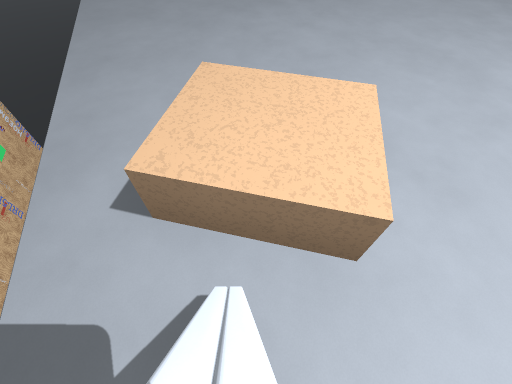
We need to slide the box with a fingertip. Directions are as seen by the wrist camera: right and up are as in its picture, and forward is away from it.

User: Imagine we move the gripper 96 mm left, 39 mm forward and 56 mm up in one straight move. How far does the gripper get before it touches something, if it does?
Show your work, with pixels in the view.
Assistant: Path of the gripper's tip: [228, 296] to [82, 181]
Height above the table: 16 mm to 16 mm
Nothing is in the way.
Answer: All the way

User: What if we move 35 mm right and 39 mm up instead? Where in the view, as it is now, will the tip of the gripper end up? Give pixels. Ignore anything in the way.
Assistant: [303, 212]

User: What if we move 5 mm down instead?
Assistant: [228, 306]

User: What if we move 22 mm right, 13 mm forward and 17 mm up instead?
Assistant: [273, 254]
